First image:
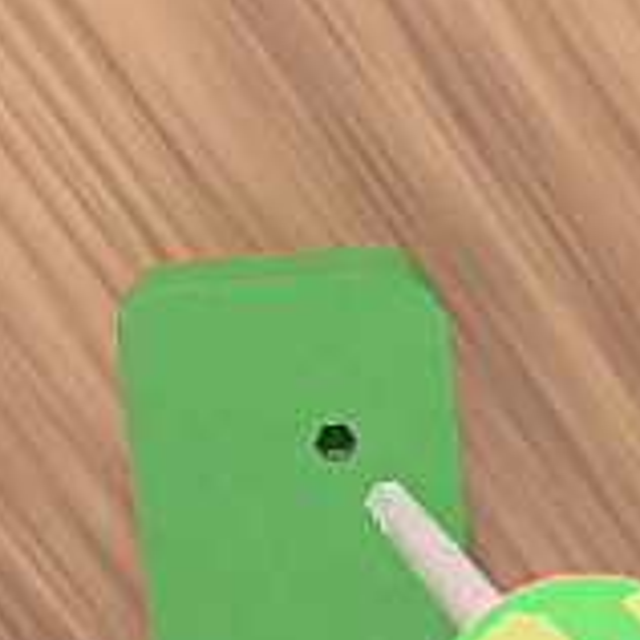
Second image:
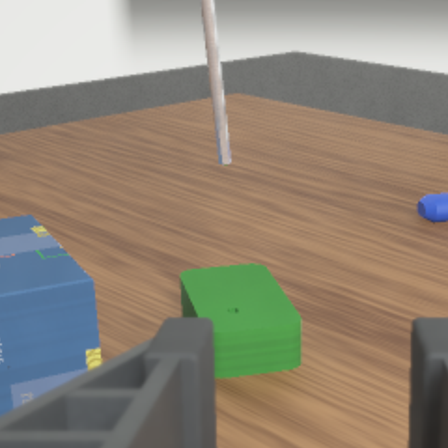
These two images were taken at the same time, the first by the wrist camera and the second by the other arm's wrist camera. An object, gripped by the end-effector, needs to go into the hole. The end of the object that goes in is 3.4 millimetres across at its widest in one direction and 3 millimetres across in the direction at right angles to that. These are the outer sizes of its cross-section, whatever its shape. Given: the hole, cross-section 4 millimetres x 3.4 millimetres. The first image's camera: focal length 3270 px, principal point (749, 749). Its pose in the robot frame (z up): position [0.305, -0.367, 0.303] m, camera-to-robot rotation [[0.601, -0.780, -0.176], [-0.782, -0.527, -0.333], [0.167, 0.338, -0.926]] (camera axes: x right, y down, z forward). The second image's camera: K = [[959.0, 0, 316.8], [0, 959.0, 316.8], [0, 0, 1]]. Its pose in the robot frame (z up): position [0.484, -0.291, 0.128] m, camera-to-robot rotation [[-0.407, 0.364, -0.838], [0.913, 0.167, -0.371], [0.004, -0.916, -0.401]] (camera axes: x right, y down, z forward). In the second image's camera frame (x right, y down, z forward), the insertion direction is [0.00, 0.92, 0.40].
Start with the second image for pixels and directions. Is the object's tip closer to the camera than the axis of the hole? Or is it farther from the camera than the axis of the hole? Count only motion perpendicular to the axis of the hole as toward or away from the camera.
Closer
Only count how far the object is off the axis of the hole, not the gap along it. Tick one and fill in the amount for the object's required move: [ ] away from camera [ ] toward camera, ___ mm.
Away from camera, 8 mm
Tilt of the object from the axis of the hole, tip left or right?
Right
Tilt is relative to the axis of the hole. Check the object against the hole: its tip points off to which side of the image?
Right
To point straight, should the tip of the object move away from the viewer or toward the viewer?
toward
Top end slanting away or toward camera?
toward
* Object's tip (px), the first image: (387, 501)
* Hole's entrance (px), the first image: (335, 443)
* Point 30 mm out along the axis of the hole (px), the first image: (354, 535)
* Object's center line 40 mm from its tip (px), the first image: (477, 609)
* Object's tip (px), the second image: (225, 163)
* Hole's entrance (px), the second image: (233, 310)
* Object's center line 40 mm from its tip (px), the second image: (208, 13)
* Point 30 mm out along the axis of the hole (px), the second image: (229, 214)
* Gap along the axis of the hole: 47 mm
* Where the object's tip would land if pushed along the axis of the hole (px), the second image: (230, 320)
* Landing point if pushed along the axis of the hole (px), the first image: (353, 360)
